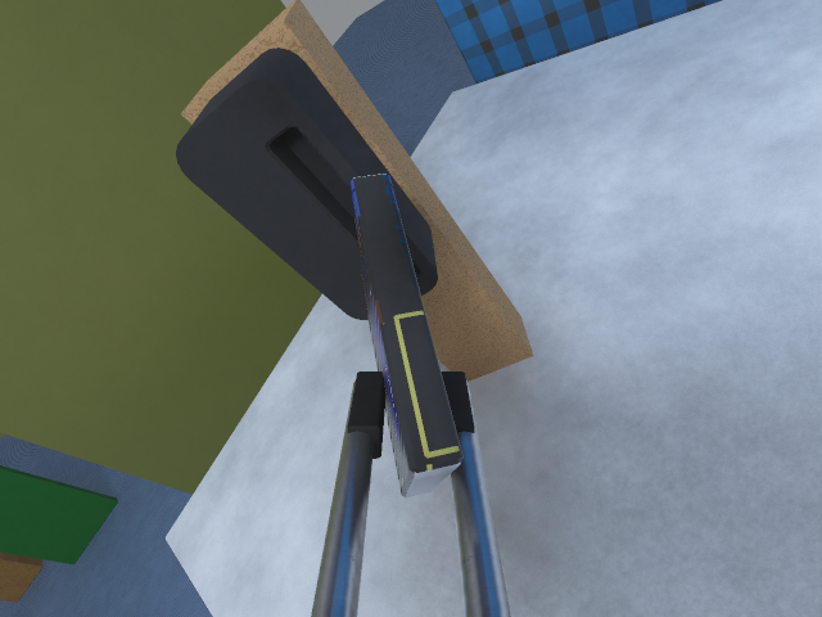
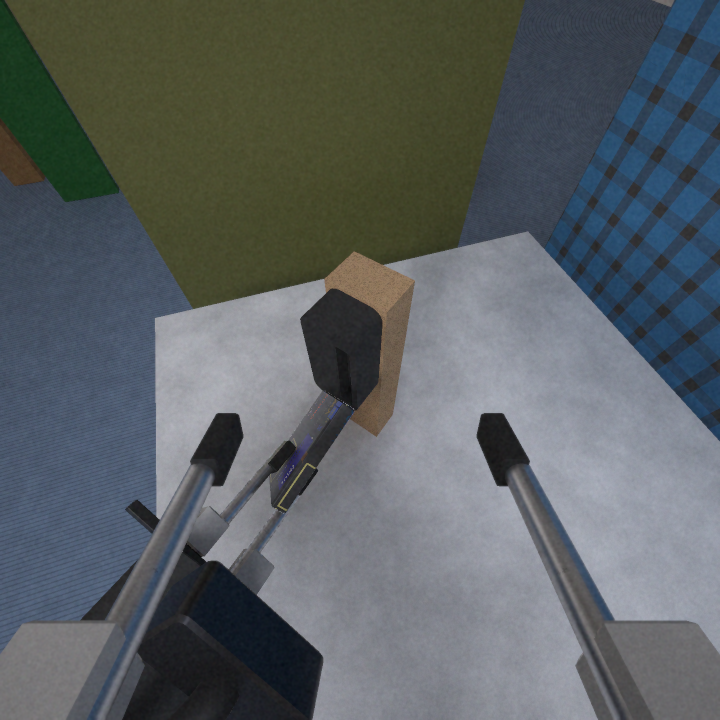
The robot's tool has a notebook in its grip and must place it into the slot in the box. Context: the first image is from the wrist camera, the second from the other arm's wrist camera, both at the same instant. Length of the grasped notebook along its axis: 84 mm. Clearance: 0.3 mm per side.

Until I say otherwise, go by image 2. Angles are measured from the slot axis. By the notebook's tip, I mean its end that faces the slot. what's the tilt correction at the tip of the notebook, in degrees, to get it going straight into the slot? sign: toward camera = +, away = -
-18°
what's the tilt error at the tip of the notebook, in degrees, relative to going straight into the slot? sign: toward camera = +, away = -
+18°
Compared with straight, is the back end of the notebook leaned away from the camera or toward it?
Away from the camera
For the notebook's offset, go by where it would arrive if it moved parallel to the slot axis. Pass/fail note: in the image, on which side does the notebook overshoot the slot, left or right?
Right
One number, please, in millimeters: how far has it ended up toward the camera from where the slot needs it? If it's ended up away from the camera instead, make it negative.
-6.4 mm
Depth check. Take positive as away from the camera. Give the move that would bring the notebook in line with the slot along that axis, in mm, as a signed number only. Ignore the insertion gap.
-6.4
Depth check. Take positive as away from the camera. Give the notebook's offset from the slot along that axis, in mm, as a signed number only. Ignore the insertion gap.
+6.4
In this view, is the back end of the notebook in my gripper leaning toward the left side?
No
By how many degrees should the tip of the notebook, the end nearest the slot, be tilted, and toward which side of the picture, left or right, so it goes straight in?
6° to the right
